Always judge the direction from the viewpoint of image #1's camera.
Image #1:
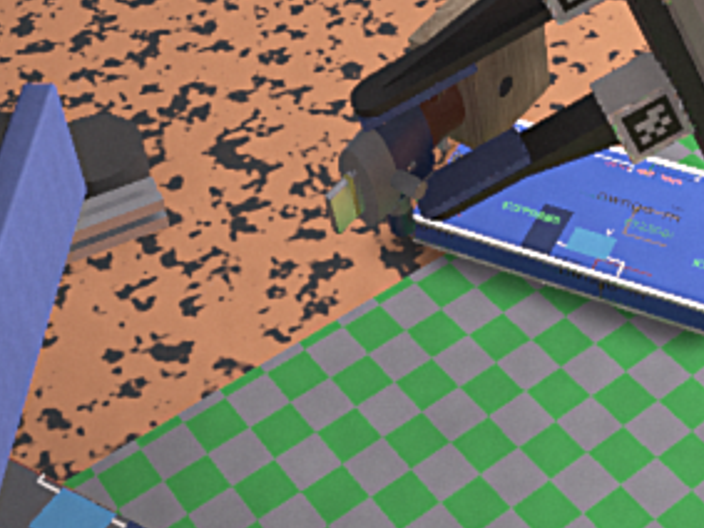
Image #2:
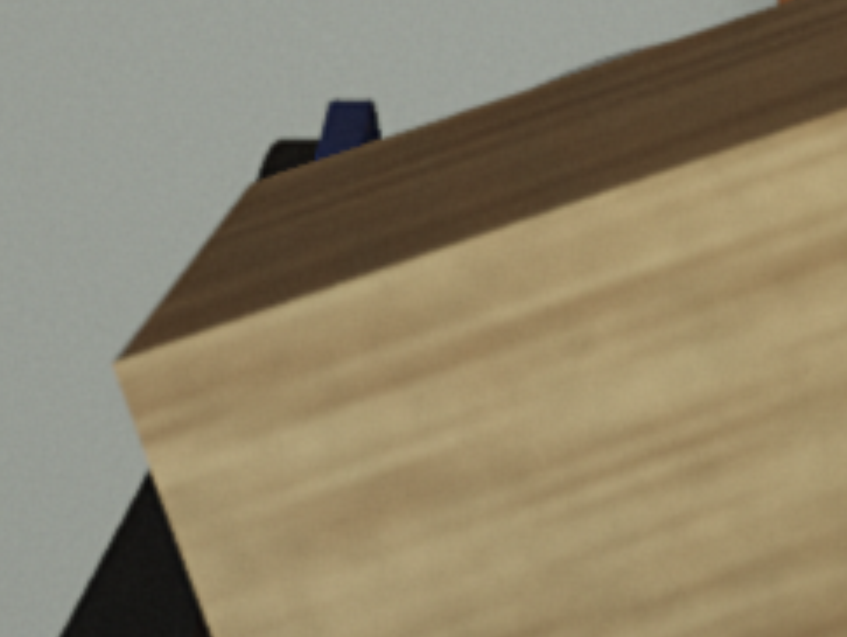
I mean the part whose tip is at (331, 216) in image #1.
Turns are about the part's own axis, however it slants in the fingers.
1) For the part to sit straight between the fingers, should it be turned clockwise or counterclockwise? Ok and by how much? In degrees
18.1° counterclockwise

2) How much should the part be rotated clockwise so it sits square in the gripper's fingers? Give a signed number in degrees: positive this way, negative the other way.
-18.1
